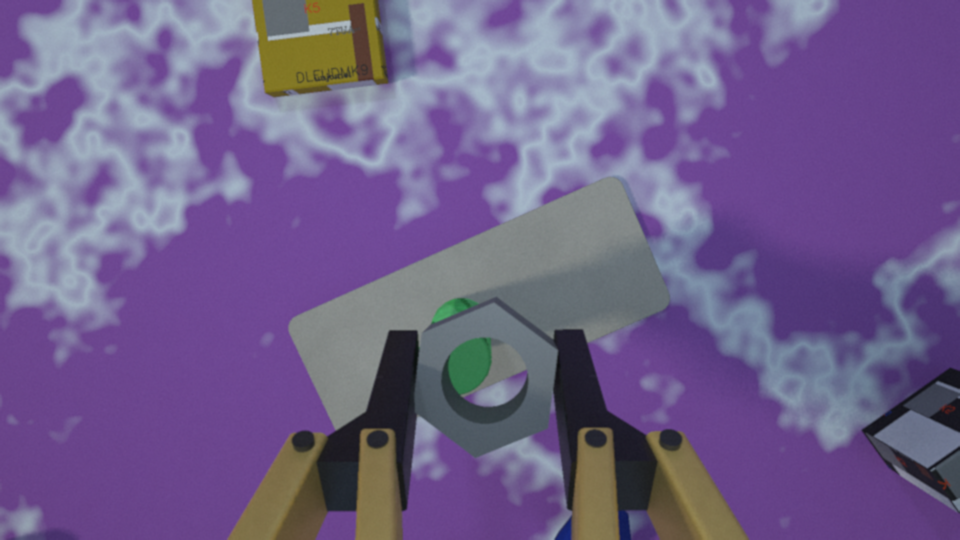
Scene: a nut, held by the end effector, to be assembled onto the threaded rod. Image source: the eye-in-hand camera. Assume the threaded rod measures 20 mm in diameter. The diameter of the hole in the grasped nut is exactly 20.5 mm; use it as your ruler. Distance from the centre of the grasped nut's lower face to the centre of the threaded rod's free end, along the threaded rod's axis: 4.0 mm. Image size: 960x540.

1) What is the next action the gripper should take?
Swing the nut's tail end 3 deg to the right and 2 deg toward the bottom of the picture, pivoting on its leading end. Shift the nut 8.9 mm to the left and 0.9 mm toward the top of the picture. Then guide it straight on.
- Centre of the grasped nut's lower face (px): [487, 367]
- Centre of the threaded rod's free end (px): [454, 360]
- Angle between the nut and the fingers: 33 deg
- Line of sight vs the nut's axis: 11 deg
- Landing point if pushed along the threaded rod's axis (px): [487, 363]
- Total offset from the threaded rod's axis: 8.9 mm
